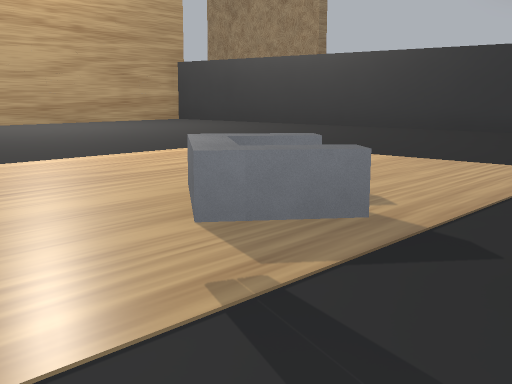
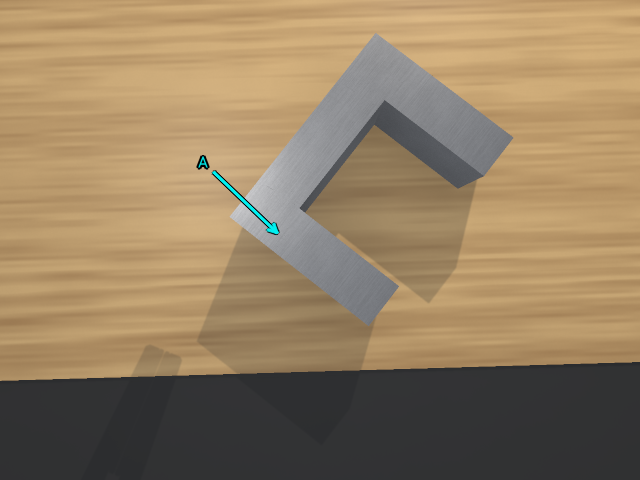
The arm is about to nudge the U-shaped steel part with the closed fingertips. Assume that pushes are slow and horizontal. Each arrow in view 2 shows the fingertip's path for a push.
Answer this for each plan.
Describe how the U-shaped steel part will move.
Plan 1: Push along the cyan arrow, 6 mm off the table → It slides, and turns counterclockwise by about 20° (seen from above).
